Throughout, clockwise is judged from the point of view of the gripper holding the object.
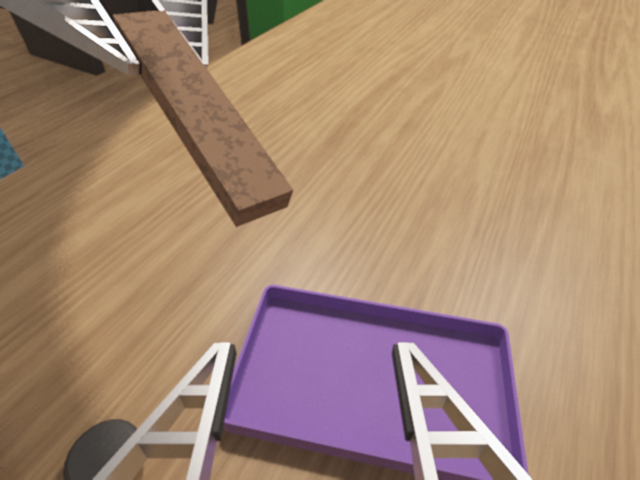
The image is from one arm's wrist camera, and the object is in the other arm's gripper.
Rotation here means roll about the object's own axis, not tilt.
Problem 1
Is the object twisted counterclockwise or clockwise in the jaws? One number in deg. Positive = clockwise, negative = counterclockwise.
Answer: 11
